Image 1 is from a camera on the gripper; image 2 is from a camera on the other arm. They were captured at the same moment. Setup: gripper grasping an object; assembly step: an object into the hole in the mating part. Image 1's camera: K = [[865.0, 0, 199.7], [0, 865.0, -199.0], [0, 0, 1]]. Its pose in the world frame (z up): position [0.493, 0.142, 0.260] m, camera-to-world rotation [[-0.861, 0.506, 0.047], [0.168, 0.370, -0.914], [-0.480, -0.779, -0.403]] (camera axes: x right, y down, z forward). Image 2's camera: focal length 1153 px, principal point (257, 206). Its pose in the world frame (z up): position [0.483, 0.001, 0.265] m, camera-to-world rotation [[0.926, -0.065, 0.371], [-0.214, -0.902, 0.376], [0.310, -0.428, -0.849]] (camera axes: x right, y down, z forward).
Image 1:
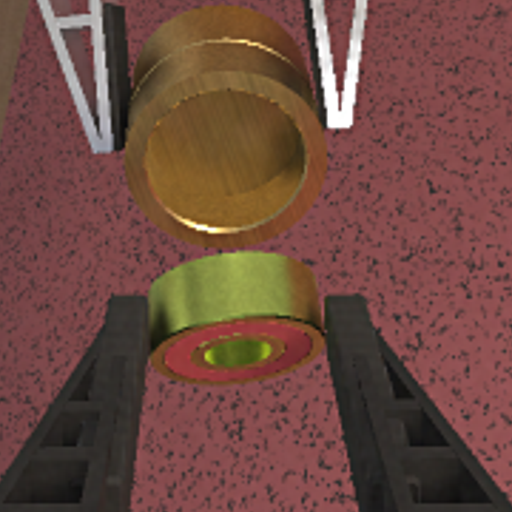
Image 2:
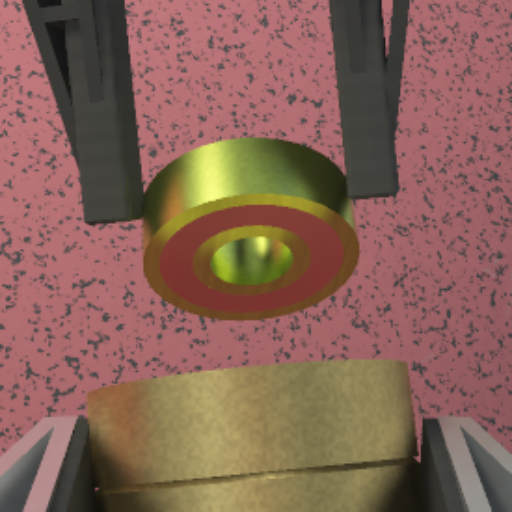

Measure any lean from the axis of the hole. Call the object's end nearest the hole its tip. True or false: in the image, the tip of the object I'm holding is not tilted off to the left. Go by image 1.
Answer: False

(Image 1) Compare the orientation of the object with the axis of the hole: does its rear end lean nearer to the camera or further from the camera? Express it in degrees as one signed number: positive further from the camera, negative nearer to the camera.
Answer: +25

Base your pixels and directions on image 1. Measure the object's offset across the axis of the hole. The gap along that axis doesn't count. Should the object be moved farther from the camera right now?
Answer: No

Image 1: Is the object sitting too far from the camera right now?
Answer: Yes

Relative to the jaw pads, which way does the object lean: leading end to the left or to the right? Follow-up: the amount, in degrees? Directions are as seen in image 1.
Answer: 5° left

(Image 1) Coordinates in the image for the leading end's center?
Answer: (231, 290)

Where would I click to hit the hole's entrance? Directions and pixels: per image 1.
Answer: (226, 162)

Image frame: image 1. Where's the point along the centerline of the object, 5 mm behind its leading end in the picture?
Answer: (235, 325)

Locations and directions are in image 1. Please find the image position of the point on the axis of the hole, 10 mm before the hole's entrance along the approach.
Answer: (229, 202)

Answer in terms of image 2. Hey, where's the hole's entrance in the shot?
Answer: (247, 380)

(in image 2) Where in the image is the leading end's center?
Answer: (251, 261)

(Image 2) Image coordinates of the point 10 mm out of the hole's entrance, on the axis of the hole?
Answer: (239, 289)

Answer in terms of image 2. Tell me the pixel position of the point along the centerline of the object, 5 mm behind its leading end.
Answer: (248, 229)

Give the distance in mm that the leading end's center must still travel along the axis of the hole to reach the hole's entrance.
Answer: 15 mm

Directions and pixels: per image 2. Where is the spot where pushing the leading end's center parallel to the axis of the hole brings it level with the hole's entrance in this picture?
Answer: (263, 386)

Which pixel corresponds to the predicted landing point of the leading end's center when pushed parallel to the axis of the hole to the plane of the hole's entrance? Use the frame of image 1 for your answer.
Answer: (227, 222)
